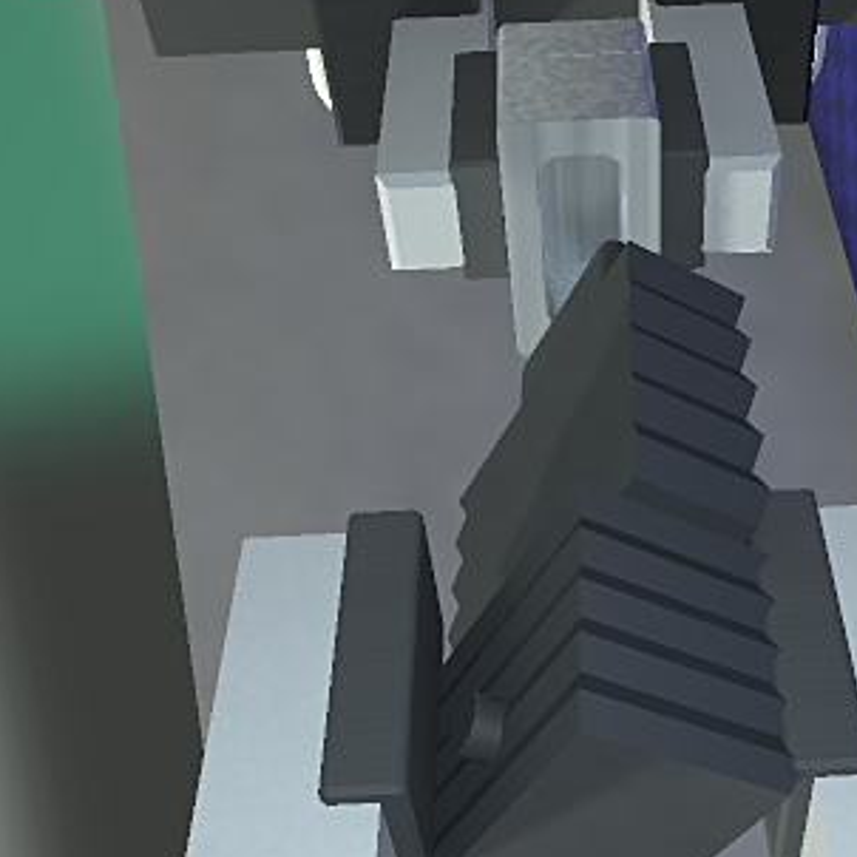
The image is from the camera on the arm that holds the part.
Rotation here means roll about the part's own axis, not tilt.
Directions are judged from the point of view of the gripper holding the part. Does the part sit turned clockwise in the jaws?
Yes
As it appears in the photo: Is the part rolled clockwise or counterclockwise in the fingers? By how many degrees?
31° clockwise
